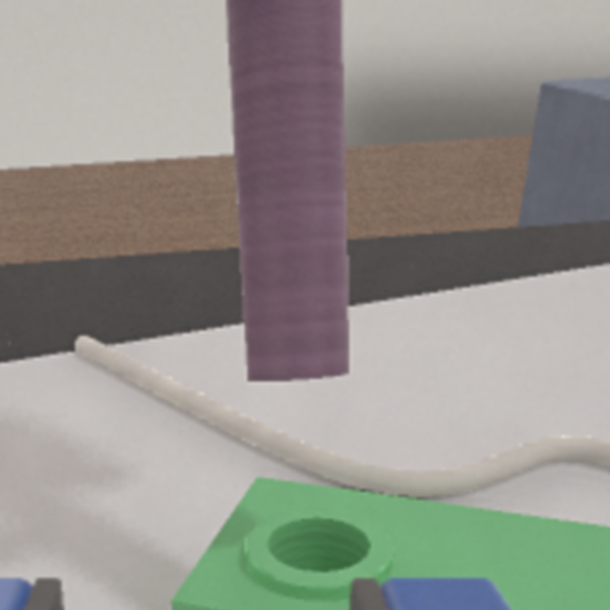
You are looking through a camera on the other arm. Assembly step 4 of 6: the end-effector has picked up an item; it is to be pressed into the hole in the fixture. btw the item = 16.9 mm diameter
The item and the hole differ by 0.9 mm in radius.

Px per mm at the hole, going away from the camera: 2.9
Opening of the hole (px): (318, 543)
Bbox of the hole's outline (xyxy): [267, 517, 370, 571]
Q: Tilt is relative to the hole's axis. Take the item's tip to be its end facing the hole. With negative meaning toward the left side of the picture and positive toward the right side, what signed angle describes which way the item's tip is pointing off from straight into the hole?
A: +4°
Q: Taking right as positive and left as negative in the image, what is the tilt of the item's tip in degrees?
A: 4°
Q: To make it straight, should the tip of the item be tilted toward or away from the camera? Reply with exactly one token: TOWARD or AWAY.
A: AWAY
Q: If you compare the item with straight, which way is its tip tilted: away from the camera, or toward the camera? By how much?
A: Toward the camera, 18 degrees
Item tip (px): (298, 376)
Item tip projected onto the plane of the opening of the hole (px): (294, 530)
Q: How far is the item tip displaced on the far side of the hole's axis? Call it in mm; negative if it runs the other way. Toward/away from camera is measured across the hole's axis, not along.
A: 4.3
